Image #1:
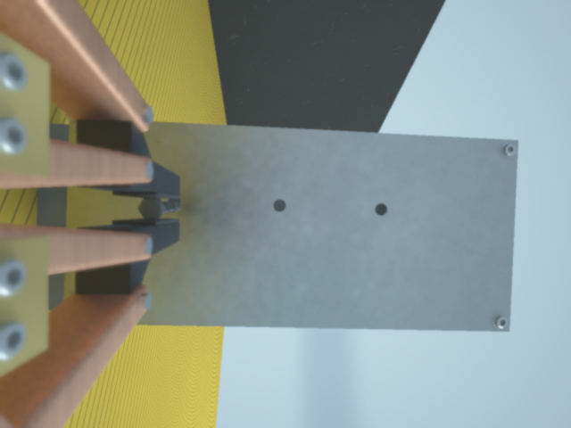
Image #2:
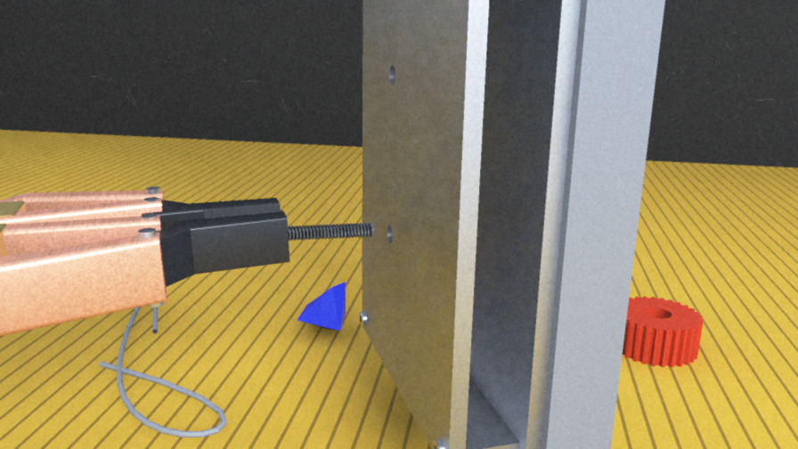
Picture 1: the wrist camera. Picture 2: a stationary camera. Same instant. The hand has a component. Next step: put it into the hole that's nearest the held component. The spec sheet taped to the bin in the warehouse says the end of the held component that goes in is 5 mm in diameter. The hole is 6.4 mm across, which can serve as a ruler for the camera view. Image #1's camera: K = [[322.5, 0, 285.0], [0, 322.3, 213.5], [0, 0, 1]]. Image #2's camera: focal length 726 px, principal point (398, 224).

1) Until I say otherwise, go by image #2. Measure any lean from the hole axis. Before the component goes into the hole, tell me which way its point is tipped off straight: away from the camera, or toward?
Away
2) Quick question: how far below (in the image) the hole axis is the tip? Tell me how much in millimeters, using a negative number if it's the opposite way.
-1.8
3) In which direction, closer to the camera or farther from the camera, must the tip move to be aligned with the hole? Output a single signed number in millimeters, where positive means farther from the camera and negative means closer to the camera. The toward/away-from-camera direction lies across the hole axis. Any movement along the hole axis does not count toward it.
3.1
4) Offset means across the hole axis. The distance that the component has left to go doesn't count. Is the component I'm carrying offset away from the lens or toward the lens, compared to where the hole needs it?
It's offset toward the lens.
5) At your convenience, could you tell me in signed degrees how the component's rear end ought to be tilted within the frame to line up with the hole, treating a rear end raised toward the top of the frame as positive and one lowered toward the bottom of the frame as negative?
-2°
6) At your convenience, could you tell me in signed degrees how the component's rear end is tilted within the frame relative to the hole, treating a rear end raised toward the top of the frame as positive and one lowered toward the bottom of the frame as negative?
+2°
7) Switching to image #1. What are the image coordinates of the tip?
(175, 206)
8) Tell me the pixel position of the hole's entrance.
(174, 201)
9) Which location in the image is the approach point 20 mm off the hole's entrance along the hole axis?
(160, 200)
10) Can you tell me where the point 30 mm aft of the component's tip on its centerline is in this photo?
(156, 207)
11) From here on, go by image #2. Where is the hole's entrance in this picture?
(389, 233)
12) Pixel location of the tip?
(372, 229)
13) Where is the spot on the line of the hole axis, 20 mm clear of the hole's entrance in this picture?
(331, 238)
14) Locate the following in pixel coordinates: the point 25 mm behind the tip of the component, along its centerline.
(296, 232)
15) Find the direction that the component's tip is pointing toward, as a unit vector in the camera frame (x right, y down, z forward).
[0.95, -0.04, 0.31]
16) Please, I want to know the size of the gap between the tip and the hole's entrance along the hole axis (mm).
6.8 mm
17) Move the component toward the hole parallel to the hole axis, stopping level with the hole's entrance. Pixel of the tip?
(391, 228)
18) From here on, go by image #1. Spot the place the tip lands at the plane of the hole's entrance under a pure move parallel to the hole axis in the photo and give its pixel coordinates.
(179, 206)
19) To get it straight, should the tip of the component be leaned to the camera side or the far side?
Lean it 2° to the camera side.
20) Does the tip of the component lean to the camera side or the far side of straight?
It leans to the far side, by 2°.
